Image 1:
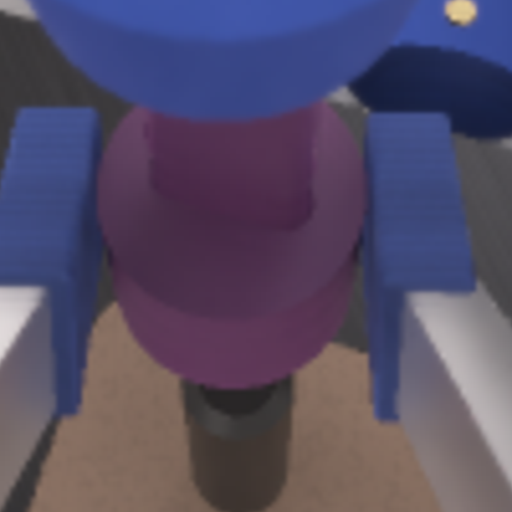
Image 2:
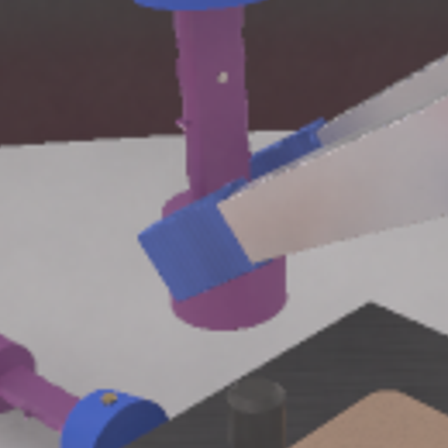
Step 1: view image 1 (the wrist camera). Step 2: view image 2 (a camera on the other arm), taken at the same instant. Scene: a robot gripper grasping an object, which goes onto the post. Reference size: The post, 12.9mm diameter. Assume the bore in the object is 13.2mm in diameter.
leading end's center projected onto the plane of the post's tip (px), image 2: (235, 383)
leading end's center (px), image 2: (229, 300)
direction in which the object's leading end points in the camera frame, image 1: [0.00, 0.50, 0.87]
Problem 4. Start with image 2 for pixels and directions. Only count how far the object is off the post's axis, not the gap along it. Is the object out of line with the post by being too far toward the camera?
No
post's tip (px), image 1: (237, 376)
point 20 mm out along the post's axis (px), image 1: (235, 320)
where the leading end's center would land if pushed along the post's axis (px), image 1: (235, 333)
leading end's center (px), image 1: (233, 269)
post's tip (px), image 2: (254, 388)
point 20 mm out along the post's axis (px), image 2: (250, 310)
